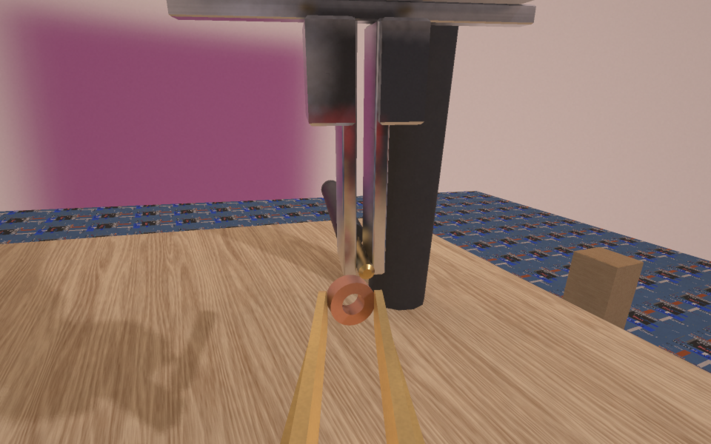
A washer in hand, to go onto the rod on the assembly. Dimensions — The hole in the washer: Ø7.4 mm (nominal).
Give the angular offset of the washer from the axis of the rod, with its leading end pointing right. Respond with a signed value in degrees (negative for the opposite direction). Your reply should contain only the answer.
-8.6
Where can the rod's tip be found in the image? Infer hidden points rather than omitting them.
(367, 273)
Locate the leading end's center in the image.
(347, 295)
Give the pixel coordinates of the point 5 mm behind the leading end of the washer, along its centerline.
(351, 302)
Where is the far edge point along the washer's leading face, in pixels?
(354, 313)
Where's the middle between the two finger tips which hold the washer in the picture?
(350, 303)
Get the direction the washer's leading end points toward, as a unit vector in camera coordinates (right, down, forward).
[-0.30, -0.27, 0.91]
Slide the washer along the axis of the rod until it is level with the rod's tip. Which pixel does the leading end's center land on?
(343, 279)
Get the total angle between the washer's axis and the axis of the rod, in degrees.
9.0
